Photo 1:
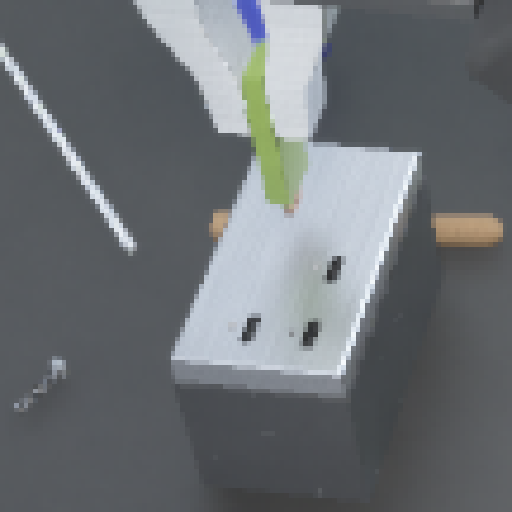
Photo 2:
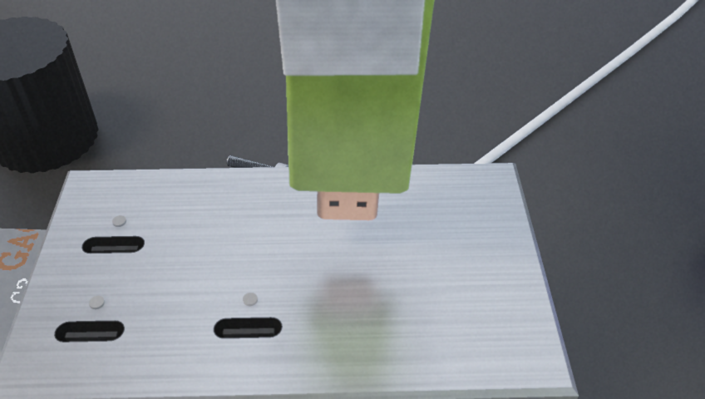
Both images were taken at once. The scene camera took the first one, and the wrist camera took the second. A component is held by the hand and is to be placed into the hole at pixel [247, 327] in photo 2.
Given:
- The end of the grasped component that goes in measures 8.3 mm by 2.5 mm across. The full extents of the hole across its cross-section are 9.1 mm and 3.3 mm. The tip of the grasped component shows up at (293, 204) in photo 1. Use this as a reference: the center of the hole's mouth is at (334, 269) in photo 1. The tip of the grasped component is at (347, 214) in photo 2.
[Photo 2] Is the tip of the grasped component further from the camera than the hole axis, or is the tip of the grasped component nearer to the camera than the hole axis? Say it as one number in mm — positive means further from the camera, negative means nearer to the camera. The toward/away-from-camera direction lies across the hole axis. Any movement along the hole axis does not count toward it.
11.8
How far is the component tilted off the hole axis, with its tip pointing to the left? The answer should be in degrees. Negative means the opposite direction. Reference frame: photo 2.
3
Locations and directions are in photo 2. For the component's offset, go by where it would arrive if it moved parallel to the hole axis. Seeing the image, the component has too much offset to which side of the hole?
The right
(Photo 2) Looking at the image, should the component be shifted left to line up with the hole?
Yes
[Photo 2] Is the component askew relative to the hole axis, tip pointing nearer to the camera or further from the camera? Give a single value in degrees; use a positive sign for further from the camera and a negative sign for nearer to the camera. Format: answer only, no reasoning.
-1
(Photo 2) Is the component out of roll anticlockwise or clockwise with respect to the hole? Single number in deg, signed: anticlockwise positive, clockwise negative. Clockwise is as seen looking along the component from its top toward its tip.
-1
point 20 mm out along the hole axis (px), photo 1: (322, 215)
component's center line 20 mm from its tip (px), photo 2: (353, 95)
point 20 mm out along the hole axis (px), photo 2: (228, 225)
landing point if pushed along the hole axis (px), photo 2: (347, 248)
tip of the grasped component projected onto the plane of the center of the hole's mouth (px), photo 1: (298, 223)
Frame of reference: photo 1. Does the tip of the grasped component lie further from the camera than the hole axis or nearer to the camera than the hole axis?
further
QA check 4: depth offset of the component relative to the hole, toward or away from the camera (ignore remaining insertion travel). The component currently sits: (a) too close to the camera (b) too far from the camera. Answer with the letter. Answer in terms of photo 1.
b
